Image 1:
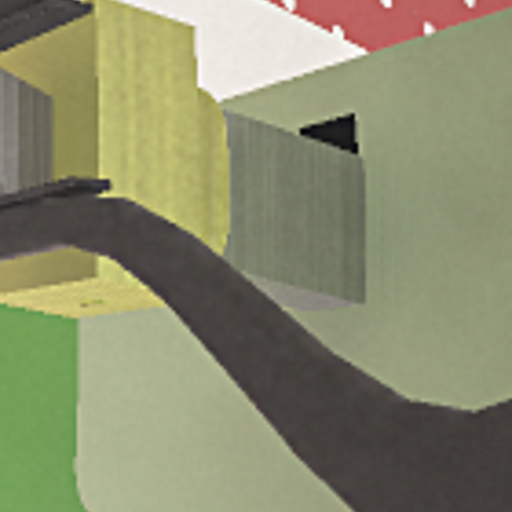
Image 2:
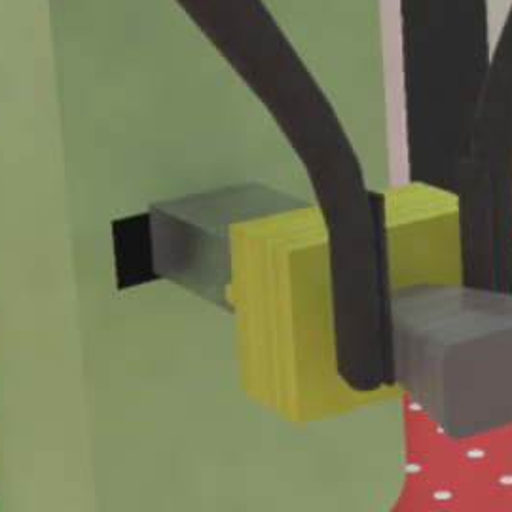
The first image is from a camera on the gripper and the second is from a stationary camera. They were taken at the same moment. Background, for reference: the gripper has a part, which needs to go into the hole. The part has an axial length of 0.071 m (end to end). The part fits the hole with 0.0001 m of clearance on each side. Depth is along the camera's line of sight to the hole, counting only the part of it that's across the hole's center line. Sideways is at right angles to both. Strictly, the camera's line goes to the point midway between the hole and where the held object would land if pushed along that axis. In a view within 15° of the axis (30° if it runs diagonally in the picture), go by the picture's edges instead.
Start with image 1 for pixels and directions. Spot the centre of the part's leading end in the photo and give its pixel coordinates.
(338, 236)
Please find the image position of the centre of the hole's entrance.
(331, 192)
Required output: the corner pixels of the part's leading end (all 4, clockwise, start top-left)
(311, 174), (364, 162), (365, 302), (311, 308)
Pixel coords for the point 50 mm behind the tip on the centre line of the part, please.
(11, 145)
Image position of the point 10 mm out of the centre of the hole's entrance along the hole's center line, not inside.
(277, 180)
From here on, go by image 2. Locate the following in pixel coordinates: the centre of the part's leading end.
(201, 224)
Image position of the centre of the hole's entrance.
(167, 242)
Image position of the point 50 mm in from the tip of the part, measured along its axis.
(409, 319)
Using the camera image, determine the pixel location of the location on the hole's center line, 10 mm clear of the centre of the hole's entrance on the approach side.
(206, 257)
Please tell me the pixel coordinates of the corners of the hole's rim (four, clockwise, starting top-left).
(111, 220), (216, 194), (221, 262), (117, 290)
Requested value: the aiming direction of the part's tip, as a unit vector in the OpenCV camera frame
[-0.52, -0.14, 0.84]
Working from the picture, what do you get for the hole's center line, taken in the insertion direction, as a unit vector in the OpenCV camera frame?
[-0.57, -0.13, 0.81]
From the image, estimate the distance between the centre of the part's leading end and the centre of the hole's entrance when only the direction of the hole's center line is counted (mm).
0.7 mm
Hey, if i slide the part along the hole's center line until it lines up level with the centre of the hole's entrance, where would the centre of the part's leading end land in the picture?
(199, 223)
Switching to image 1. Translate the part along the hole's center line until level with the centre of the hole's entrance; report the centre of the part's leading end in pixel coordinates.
(342, 237)
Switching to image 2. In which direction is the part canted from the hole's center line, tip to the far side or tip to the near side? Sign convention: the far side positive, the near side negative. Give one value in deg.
3
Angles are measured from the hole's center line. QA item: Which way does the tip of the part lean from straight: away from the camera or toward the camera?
The tip leans 3° away from the camera.
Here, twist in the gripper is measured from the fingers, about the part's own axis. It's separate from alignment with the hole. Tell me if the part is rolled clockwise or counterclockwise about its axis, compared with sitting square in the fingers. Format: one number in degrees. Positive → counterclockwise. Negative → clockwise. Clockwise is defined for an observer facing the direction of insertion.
0
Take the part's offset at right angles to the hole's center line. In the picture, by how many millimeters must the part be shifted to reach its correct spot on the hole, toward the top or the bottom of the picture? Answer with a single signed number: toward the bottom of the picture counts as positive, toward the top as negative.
+3.9 mm
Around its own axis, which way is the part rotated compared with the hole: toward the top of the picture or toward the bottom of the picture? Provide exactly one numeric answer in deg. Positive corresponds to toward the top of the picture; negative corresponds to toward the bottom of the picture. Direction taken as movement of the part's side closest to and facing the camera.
0
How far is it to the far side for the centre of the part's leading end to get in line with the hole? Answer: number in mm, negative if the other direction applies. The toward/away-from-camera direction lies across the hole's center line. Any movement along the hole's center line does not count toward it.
-3.8
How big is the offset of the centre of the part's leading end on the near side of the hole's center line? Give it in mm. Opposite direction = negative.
-3.8
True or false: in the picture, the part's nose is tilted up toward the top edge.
True
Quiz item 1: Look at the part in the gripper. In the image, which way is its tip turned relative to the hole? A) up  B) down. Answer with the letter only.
A
